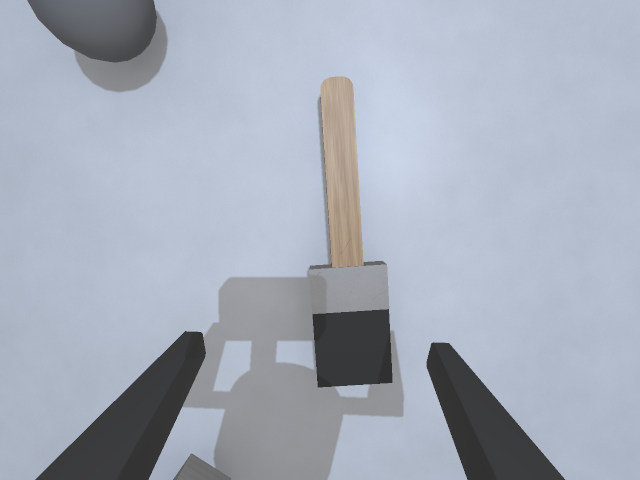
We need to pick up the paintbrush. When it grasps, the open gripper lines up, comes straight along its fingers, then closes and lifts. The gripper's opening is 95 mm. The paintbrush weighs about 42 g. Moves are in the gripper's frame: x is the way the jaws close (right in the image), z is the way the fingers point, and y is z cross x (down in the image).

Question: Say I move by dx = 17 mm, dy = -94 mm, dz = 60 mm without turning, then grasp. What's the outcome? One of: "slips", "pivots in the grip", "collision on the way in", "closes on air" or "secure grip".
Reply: closes on air

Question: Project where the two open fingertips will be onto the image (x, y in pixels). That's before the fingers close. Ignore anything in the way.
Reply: [261, 100] and [462, 108]
